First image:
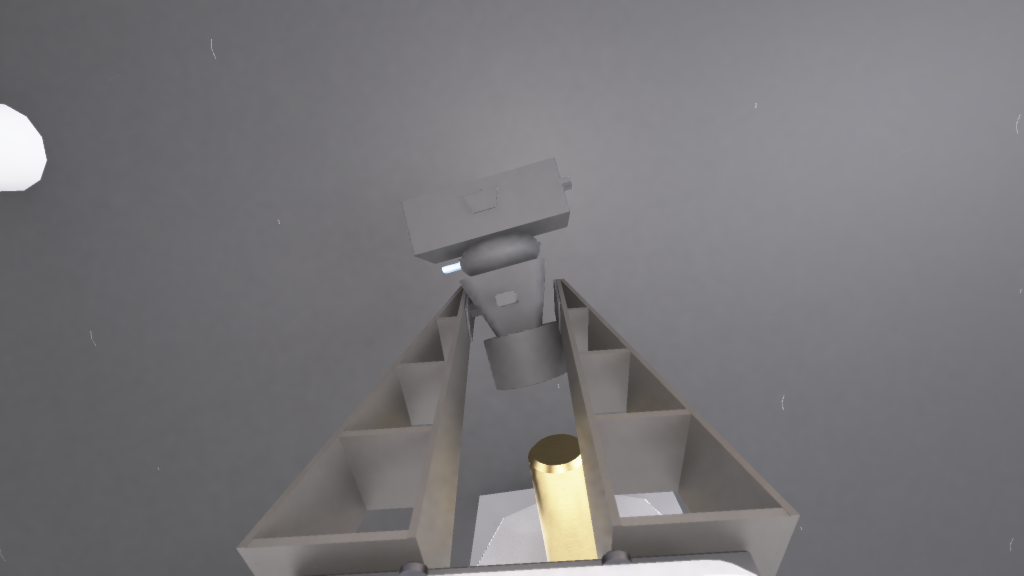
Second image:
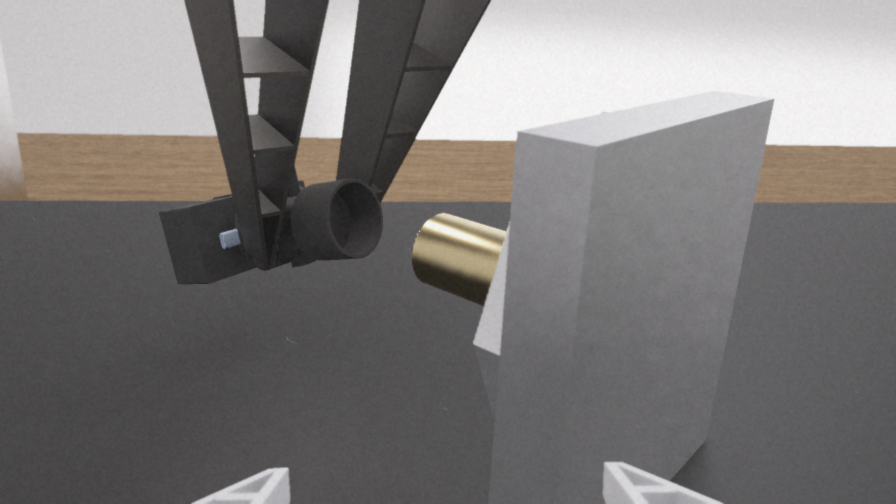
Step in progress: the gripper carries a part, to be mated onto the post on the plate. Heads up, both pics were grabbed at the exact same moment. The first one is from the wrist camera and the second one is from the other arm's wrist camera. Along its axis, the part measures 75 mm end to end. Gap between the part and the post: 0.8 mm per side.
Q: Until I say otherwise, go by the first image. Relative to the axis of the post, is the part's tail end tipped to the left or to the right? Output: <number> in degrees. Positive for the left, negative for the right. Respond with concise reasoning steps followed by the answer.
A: Leading end at (533, 378)
50 mm back along its center line: (499, 251)
If it were straight, that would be at (509, 249)
The difference has a component of 11.9 px to the left
At about 2.71 px/mm, that's 11.9 / 2.71 = 4.4 mm
Its tail end leans asin(4.4 / 50) = 5° that way, so its leading end points to the right
Answer: 5
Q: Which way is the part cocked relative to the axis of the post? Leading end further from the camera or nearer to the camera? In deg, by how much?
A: nearer, 17°
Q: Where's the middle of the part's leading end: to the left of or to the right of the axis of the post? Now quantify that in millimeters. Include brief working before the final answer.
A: Leading end at (533, 378), post at (557, 448)
Gap along the axis ≈ 33.0 mm
Pushed straight on, it lands at (546, 455)
Its miss has a component of 11.4 px to the left
Scale that way ≈ 2.52 px/mm
Offset = 11.4 / 2.52 = 4.5 mm
Answer: left, 4.5 mm
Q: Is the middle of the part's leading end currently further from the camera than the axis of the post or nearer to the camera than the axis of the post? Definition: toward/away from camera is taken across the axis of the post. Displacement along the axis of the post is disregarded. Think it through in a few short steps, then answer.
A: The first image: leading end at (533, 378), post at (557, 448)
The second image: leading end at (356, 218), post at (432, 247)
Let g be the gap along the axis, d the offset away from the first image's camera, and s the offset to the right in the first image
s ≈ -4.5 mm
In the first image it looks 25.6 mm out along the axis: 0.83 g + 0.56 d + 0.01 s = 25.6
In the second image it looks -1.0 mm across the axis (down is positive): 0.92 d - 0.4 s = -1.0
Solving: g = 33.0 mm, d = -3.0 mm
Answer: nearer
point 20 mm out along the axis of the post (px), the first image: (549, 403)
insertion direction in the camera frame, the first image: [0.17, 0.96, 0.22]
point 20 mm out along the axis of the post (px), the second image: (390, 233)
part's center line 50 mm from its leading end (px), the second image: (266, 227)
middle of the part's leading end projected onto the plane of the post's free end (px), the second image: (424, 241)
